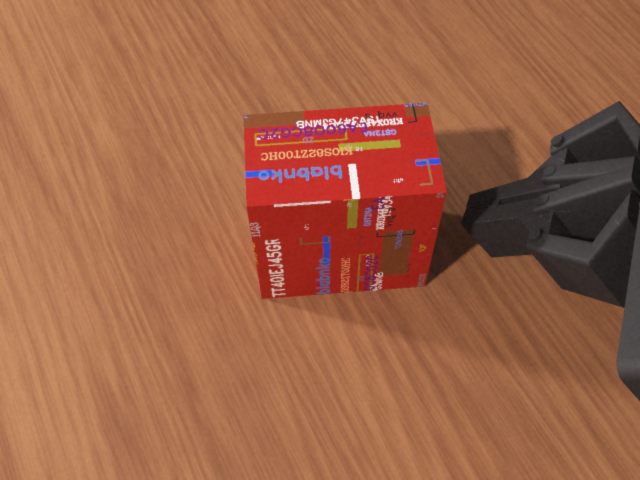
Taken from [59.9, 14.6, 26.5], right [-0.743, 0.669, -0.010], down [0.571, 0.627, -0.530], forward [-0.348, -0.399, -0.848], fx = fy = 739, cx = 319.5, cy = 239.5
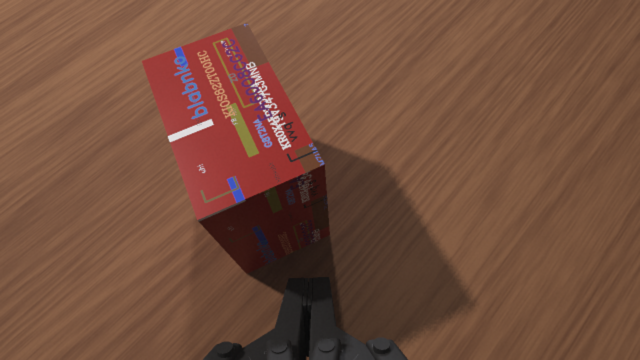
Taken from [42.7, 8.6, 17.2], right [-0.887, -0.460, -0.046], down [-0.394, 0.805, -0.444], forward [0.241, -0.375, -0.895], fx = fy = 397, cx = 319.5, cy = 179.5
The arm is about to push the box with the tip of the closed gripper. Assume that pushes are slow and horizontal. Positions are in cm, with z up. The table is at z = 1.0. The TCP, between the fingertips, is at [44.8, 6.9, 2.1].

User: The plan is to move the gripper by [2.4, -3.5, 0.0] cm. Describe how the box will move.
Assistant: It slides, and turns counterclockwise by about 15° (seen from above).
